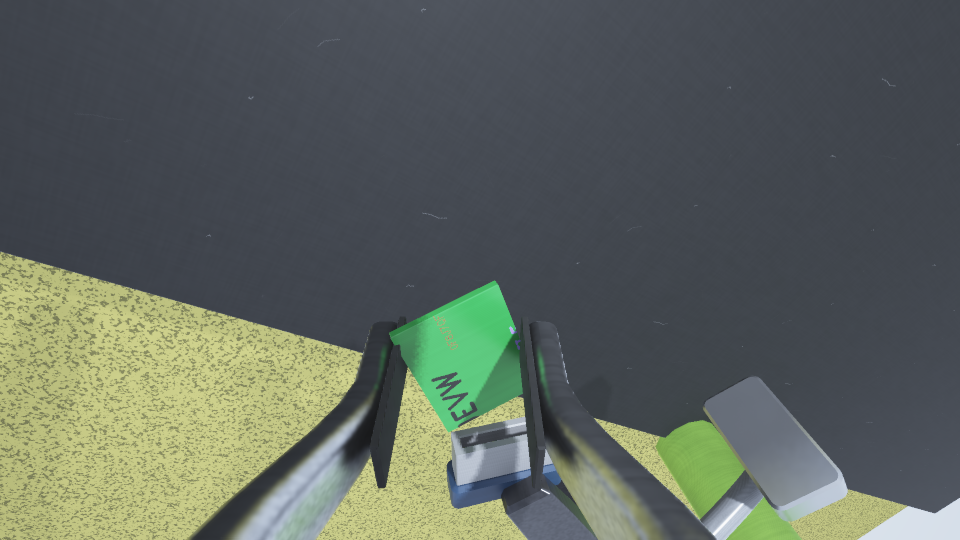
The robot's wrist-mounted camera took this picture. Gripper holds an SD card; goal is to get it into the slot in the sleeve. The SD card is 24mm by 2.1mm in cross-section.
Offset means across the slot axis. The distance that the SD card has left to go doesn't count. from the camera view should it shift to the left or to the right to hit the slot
to the right
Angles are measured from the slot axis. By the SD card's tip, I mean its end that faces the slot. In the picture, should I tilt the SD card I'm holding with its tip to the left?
Yes
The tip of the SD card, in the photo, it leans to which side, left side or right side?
right
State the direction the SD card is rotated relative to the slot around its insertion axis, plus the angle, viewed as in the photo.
counterclockwise, 5°
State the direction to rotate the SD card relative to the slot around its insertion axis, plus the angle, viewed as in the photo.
clockwise, 5°
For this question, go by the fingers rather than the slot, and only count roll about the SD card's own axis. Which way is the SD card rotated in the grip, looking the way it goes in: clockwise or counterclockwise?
counterclockwise
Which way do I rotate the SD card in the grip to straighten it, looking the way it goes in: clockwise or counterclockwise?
clockwise
